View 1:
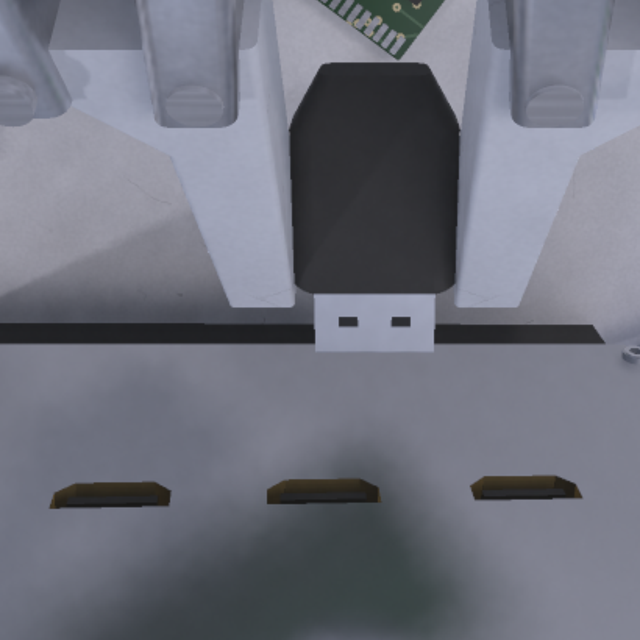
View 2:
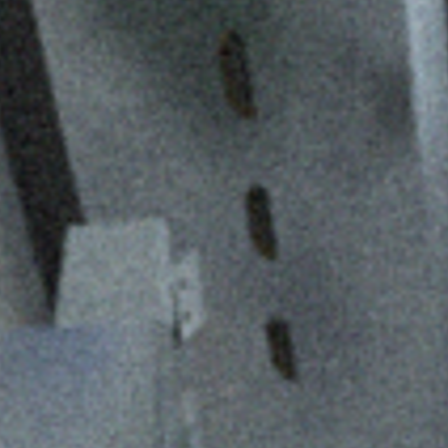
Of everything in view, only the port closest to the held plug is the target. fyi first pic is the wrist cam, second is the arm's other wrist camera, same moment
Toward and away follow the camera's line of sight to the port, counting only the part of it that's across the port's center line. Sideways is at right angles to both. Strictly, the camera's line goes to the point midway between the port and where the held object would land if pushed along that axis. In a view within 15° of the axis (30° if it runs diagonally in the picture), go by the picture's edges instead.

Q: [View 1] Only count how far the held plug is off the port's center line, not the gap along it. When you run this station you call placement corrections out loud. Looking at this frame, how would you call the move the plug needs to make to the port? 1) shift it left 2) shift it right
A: 1
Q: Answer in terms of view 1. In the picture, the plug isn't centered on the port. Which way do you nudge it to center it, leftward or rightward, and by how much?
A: Leftward, 5.4 mm
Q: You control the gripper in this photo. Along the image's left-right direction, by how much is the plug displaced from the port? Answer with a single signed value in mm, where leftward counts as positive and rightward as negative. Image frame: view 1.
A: -5.4 mm
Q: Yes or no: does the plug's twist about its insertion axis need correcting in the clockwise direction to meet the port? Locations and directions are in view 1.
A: No
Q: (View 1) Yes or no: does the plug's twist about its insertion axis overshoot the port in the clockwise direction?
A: Yes
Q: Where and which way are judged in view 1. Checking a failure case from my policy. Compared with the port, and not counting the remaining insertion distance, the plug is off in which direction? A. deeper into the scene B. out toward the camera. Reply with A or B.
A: B
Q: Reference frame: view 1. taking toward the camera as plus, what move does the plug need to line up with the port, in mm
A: -1.7 mm
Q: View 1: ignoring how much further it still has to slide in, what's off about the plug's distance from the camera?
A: it's too close
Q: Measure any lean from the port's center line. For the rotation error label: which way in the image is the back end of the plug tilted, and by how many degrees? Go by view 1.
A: Left, 3°
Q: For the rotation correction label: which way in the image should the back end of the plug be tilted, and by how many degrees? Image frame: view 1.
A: Right, 3°
